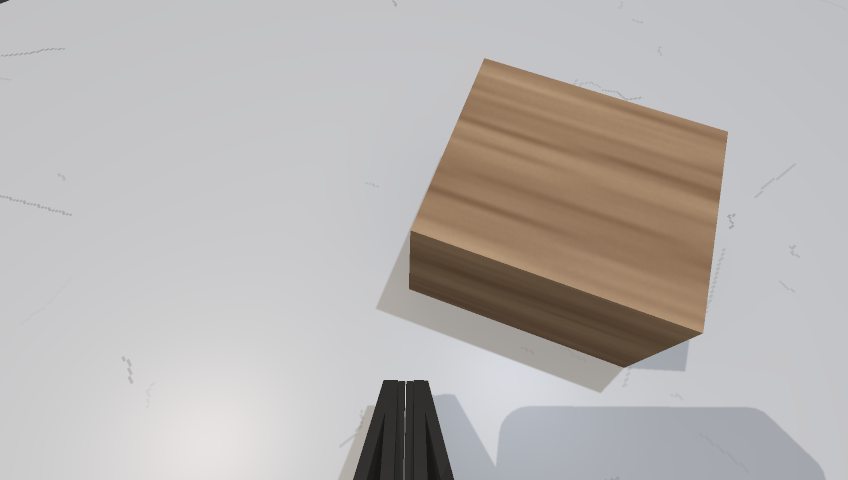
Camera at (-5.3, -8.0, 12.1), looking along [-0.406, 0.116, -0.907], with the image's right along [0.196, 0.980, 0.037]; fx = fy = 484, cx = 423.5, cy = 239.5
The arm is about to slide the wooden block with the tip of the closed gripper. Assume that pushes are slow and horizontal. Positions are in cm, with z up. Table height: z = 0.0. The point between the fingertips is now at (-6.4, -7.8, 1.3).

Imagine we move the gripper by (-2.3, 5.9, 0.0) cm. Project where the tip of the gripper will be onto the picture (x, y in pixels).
(627, 258)

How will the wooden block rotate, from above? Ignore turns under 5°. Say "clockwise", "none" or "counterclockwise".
counterclockwise
